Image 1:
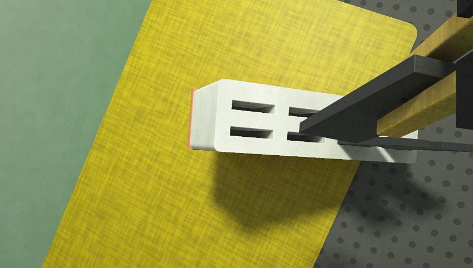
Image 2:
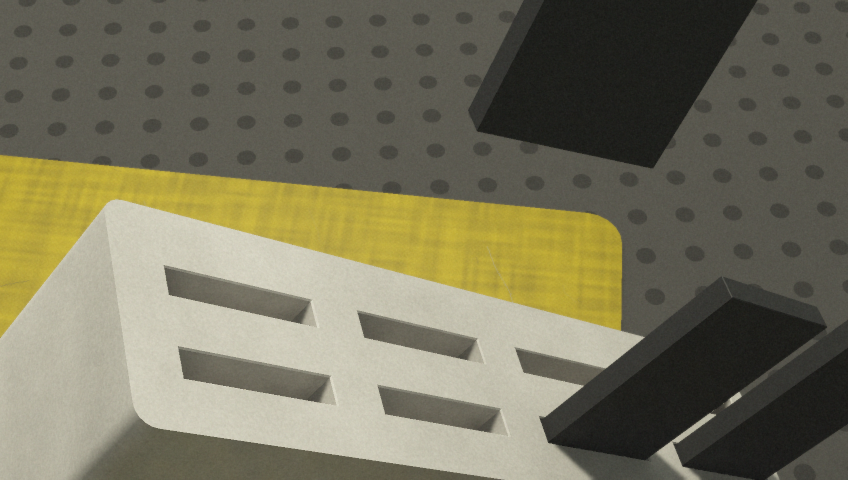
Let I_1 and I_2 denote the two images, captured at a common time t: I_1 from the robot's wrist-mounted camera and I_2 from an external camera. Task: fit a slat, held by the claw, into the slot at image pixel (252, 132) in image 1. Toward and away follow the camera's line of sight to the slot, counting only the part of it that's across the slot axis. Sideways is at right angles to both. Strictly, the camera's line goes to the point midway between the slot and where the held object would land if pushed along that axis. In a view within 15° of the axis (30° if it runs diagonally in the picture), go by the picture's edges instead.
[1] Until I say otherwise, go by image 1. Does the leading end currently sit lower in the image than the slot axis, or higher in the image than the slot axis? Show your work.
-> Leading end at (328, 133), slot at (252, 132)
Gap along the axis ≈ 76.3 mm
Pushed straight in, it lands at (264, 134)
Its miss has a component of 1.7 px down in the image
Scale that way ≈ 1.35 px/mm
Offset = 1.7 / 1.35 = 1.3 mm
Final answer: lower
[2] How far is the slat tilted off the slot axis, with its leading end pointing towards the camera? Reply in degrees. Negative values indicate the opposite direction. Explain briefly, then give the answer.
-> Leading end at (328, 133)
50 mm back along its center line: (380, 111)
If it were straight, that would be at (401, 132)
The difference has a component of 17.8 px towards the camera
At about 1.81 px/mm, that's 17.8 / 1.81 = 9.8 mm
Its tail end leans asin(9.8 / 50) = 11° that way, so its leading end points away from the camera
Final answer: -11
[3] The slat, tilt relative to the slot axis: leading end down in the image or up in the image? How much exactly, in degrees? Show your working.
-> Leading end at (328, 133)
50 mm back along its center line: (380, 111)
If it were straight, that would be at (401, 132)
The difference has a component of 21.2 px up in the image
At about 2.38 px/mm, that's 21.2 / 2.38 = 8.9 mm
Its tail end leans asin(8.9 / 50) = 10° that way, so its leading end points down in the image
Final answer: 10° down
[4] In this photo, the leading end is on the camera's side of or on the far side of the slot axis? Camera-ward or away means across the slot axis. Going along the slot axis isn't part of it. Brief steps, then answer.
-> Image 1: leading end at (328, 133), slot at (252, 132)
Image 2: leading end at (562, 140), slot at (261, 377)
Let g be the gap along the axis, d the offset away from image 1's camera, and s the offset downward in image 1
s ≈ 1.2 mm
In image 1 it looks 41.8 mm out along the axis: 0.43 g + 0.9 d = 41.8
In image 2 it looks 62.3 mm out along the axis: 0.75 g + 0.52 d - 0.41 s = 62.3
Solving: g = 77.0 mm, d = 9.6 mm
Final answer: far side
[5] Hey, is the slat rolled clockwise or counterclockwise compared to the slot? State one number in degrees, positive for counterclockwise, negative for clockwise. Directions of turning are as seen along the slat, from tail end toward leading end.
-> -7
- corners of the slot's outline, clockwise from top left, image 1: (230, 126), (273, 130), (273, 139), (230, 135)
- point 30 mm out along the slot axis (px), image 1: (271, 132)
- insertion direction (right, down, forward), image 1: [-0.38, 0.02, 0.93]
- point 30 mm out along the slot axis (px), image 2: (351, 287)
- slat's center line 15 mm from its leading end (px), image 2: (603, 67)
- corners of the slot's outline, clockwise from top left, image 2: (179, 347), (330, 376), (337, 404), (184, 377)
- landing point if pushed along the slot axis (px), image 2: (305, 386)
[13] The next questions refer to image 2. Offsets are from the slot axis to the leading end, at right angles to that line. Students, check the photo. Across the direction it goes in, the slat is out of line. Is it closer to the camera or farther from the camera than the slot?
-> Farther
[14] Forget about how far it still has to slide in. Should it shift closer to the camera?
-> Yes
